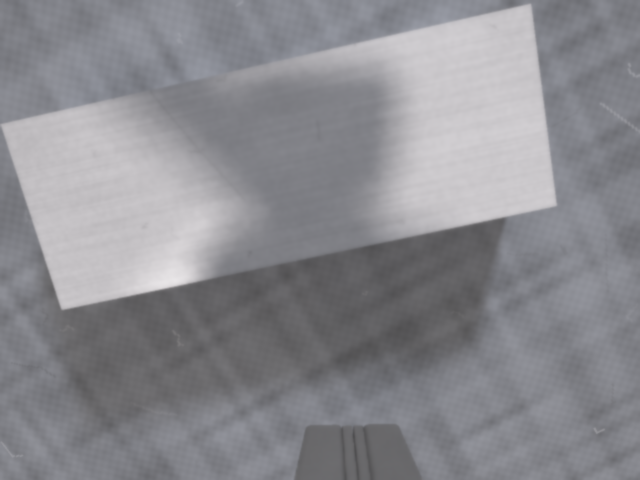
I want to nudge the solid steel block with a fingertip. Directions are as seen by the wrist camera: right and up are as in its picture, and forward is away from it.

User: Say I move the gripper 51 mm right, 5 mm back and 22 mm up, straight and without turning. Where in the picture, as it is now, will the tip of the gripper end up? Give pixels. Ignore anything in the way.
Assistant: [632, 358]

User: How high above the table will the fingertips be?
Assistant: 16 mm

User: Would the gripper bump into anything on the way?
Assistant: No.

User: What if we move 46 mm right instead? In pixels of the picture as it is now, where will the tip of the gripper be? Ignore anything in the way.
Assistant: [594, 469]
